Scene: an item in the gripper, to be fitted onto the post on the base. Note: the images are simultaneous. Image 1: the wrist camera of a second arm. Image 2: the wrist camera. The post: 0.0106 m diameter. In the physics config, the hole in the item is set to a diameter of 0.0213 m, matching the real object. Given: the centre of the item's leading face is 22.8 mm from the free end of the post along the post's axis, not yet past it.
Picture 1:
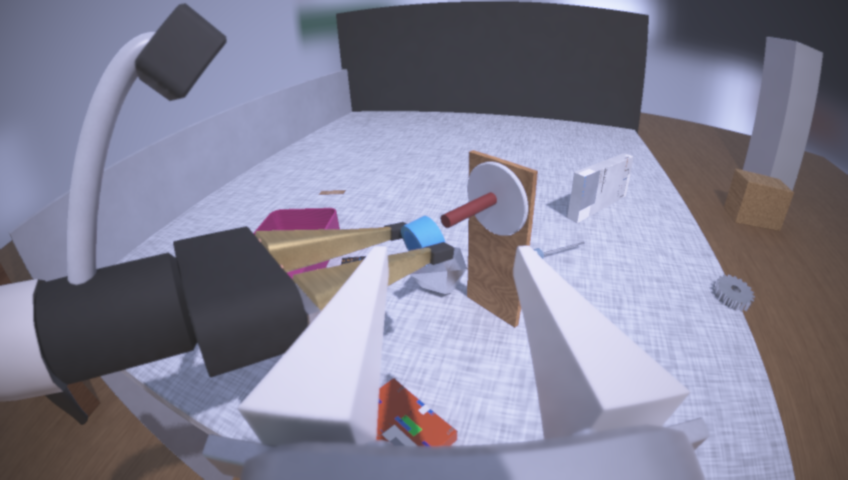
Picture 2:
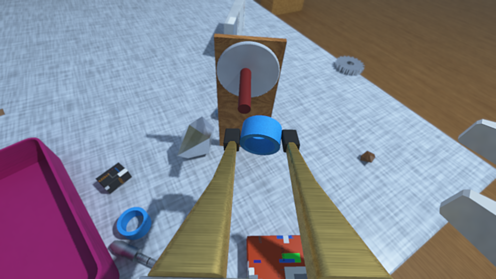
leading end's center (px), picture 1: (433, 235)
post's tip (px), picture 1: (445, 221)
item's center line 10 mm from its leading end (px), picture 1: (420, 242)
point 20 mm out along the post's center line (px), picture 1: (423, 232)
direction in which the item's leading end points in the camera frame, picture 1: [0.82, -0.45, 0.35]
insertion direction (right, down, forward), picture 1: [0.76, -0.38, 0.53]
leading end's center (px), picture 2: (262, 127)
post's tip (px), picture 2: (244, 109)
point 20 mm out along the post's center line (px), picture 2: (243, 127)
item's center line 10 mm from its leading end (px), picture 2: (260, 139)
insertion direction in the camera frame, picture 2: [0.02, -0.77, 0.64]
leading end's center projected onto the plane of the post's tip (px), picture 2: (261, 106)
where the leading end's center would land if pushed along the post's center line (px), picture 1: (459, 222)

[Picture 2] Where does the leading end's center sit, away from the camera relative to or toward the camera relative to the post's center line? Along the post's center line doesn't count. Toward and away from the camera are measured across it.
toward

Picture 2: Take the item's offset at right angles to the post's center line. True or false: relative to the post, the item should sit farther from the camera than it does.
True

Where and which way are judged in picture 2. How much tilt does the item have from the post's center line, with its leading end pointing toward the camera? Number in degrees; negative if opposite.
7.6

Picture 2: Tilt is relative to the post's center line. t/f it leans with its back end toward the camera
false

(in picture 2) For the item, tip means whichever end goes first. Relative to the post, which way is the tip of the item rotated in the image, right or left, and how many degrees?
Right, 8.3 degrees

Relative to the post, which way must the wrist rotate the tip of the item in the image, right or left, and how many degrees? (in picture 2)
Left, 8.3 degrees
